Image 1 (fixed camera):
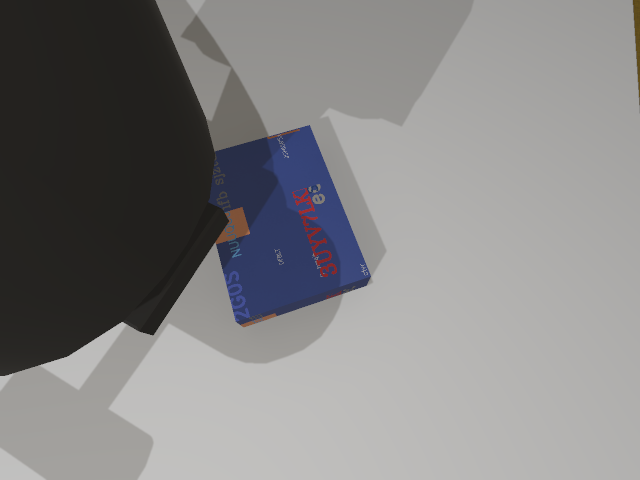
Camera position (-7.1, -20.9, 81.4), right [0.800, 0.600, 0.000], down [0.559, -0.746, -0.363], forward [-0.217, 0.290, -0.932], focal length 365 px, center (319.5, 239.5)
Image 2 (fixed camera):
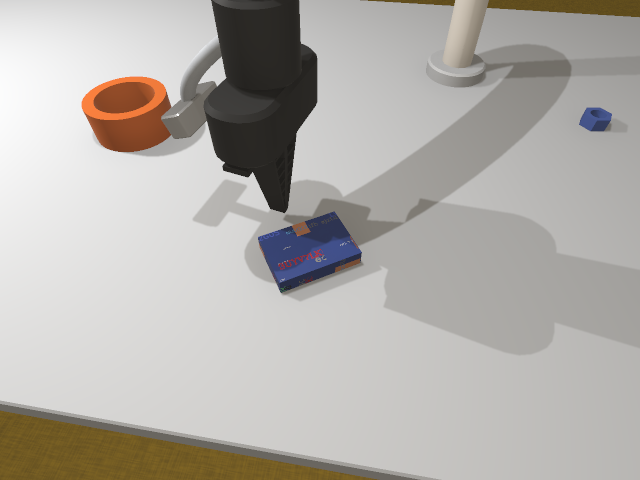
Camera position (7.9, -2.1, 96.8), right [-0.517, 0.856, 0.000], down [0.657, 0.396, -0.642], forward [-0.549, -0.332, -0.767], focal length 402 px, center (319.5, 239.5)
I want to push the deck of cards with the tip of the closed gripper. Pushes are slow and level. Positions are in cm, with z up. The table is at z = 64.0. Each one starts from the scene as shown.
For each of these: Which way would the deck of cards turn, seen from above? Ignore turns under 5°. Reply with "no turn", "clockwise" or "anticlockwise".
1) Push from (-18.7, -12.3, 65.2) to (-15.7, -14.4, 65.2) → no turn
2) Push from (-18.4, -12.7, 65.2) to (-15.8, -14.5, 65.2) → no turn
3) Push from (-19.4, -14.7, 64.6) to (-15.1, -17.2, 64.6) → anticlockwise
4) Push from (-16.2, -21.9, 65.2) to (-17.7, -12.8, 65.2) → clockwise
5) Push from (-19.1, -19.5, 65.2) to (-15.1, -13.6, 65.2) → clockwise
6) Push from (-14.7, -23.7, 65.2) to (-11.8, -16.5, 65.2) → anticlockwise
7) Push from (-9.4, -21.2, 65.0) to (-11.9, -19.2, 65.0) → clockwise
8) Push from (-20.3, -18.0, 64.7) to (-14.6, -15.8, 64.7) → clockwise
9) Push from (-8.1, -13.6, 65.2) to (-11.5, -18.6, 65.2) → clockwise
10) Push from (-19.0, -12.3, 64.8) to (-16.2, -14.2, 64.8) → no turn
